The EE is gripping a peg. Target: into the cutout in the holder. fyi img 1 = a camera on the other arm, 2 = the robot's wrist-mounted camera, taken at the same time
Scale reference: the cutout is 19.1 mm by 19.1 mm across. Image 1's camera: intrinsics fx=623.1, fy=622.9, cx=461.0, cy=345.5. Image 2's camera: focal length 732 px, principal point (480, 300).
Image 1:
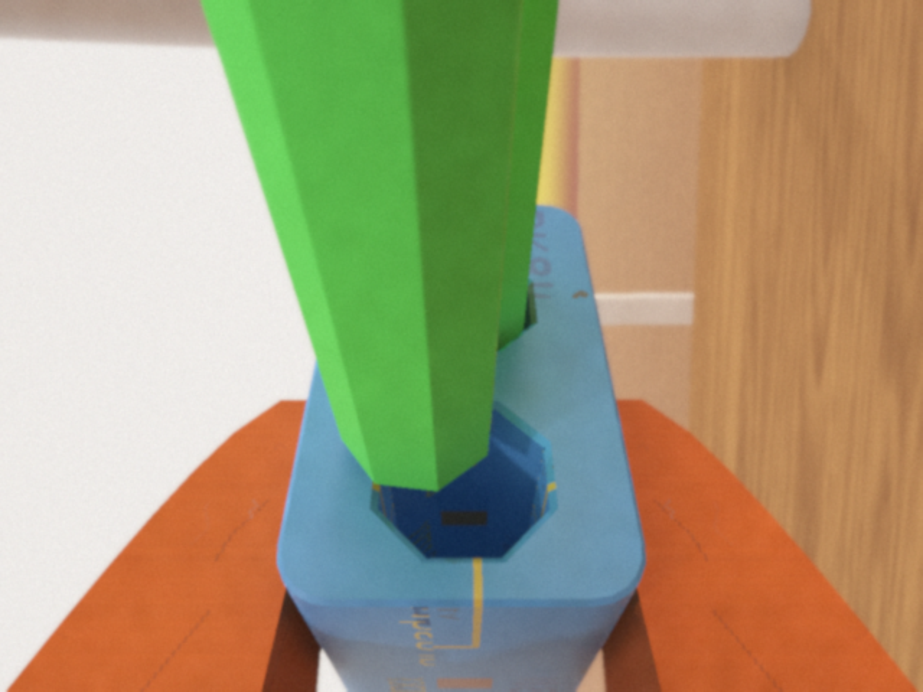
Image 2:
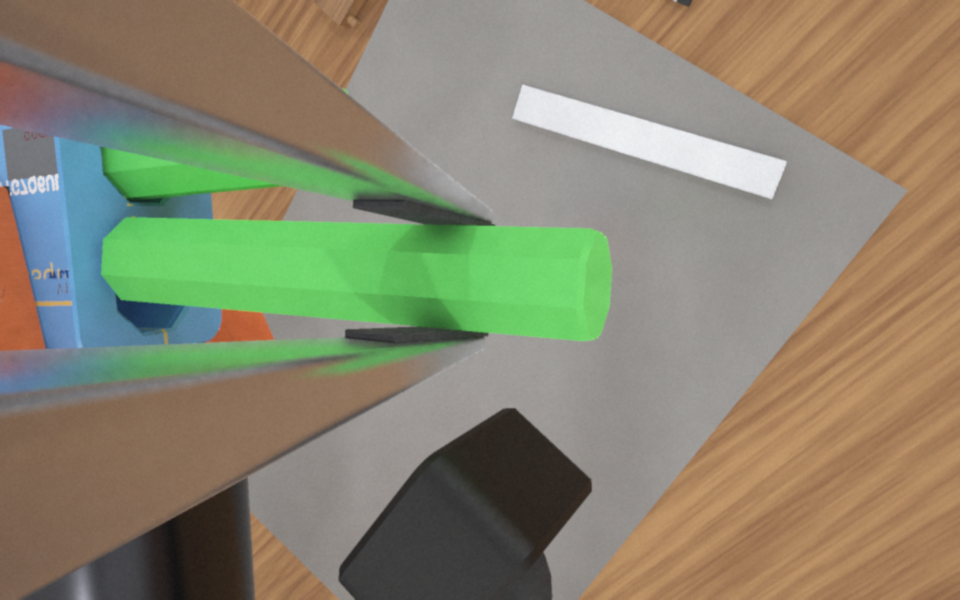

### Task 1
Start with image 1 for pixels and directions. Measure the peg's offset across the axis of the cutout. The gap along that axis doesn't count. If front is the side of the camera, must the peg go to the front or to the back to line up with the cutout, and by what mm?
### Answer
To the front, 6.6 mm.
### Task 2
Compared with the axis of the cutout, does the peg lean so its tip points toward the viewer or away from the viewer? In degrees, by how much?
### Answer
4° away
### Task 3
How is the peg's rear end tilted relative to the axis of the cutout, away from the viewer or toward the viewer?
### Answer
toward
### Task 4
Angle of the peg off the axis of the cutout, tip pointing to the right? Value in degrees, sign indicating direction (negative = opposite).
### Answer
0
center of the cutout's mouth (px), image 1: (463, 473)
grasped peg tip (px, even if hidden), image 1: (419, 424)
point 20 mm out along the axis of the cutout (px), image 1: (464, 361)
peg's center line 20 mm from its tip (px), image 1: (407, 317)
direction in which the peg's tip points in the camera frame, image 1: [0.00, 0.60, 0.80]
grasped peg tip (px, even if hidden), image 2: (134, 259)
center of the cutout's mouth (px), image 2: (155, 286)
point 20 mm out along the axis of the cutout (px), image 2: (225, 285)
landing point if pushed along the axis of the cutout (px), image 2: (132, 259)
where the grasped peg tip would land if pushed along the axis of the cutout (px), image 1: (419, 427)
